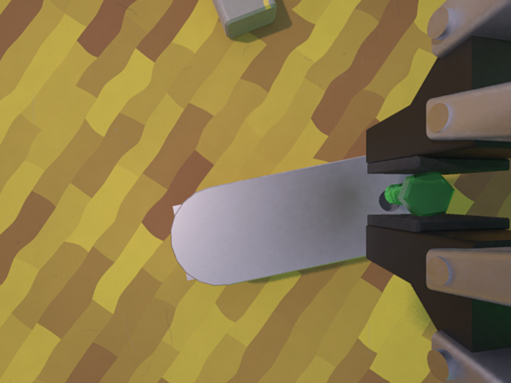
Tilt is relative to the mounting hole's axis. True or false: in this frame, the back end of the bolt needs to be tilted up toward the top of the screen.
True

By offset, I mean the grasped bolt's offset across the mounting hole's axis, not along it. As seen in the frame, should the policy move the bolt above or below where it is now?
Below

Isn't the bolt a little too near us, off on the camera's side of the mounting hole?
Yes

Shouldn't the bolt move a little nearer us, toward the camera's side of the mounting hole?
No

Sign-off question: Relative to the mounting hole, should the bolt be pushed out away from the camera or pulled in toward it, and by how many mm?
Out away from the camera, 3.1 mm

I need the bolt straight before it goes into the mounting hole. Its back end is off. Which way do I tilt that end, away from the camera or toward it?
Away from the camera.
